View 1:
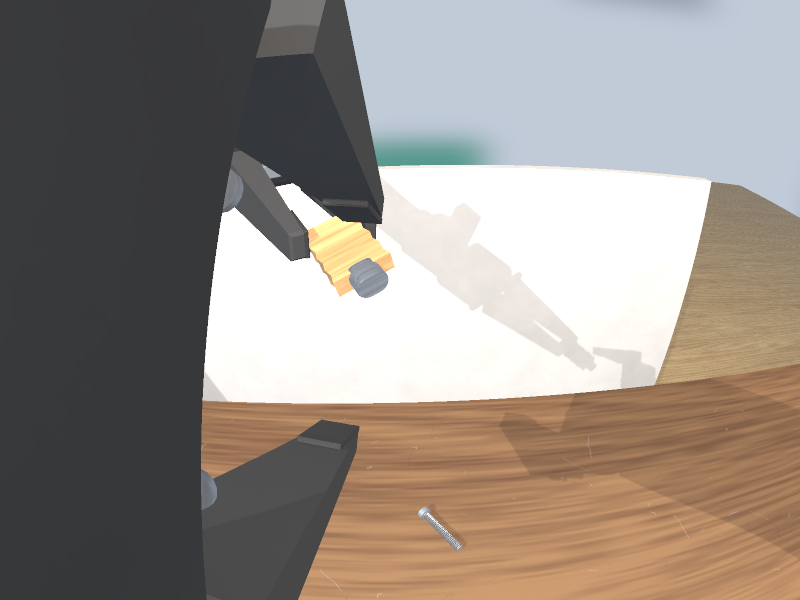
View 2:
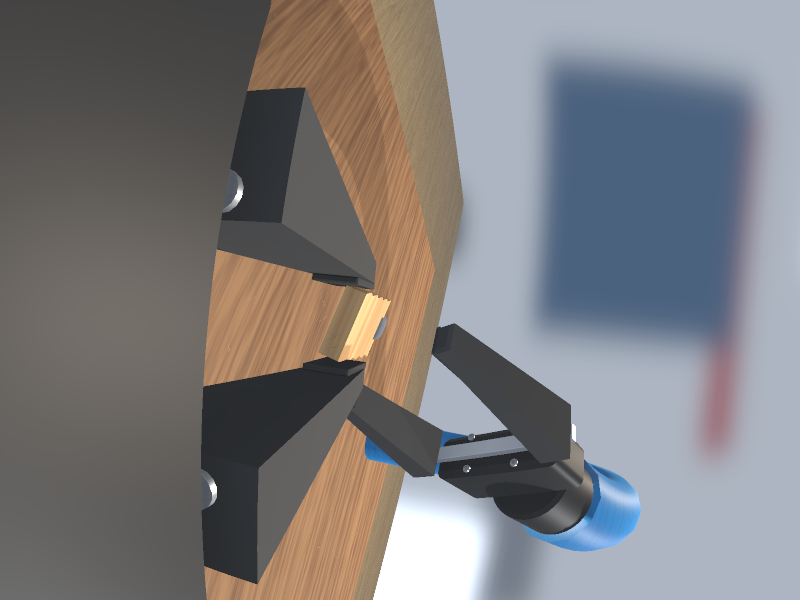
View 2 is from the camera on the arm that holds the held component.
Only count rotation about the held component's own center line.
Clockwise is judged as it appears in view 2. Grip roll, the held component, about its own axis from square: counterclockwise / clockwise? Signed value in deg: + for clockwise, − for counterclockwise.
+17

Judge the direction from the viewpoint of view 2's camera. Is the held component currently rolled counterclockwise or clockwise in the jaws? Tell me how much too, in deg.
clockwise, 17°

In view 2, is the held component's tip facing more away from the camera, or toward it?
away

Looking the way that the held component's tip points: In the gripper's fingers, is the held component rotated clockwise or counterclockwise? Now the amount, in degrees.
clockwise, 17°
